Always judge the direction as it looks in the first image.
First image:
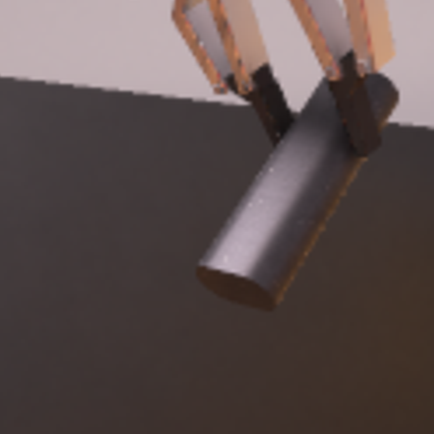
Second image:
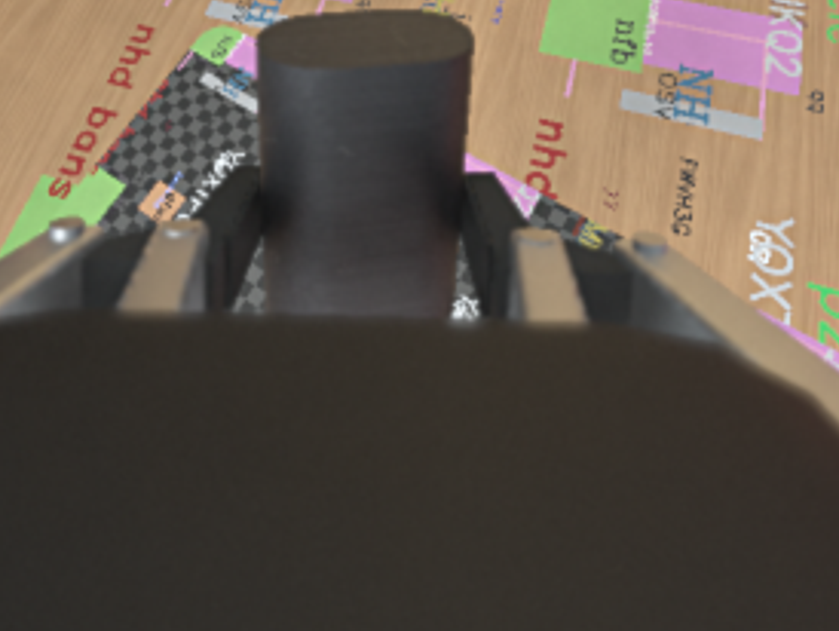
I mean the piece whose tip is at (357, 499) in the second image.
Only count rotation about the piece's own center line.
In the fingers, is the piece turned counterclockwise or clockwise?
Clockwise
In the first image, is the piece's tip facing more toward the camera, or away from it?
Toward
